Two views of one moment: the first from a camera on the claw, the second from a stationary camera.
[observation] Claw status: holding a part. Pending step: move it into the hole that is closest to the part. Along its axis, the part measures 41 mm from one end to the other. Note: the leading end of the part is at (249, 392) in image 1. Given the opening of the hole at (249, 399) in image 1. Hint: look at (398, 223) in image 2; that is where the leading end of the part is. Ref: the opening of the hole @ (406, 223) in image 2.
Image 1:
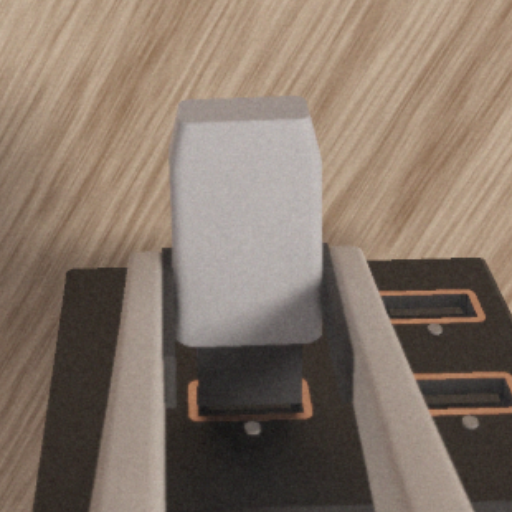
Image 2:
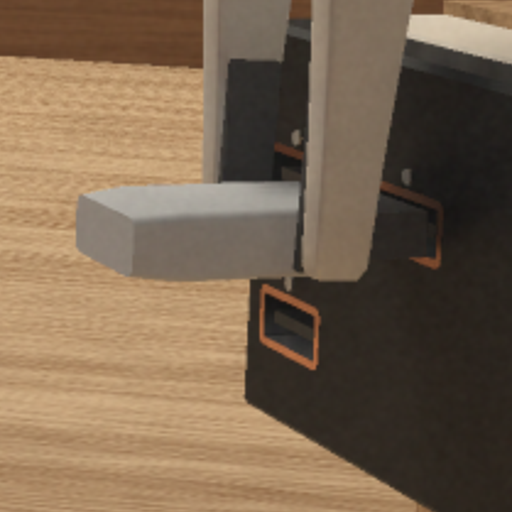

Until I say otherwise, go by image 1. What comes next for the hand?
It's lined up and straight, so guide it straight in.
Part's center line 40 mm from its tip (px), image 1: (243, 113)
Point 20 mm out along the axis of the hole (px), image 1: (247, 265)
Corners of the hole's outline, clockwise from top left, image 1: (196, 385), (299, 382), (304, 413), (197, 416)
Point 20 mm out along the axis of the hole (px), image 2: (264, 228)
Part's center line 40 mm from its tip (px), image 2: (107, 234)
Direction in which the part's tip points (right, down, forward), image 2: [0.94, 0.01, 0.34]
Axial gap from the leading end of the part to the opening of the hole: 1.2 mm
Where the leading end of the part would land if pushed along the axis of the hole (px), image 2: (406, 222)
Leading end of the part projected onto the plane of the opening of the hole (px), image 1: (249, 399)
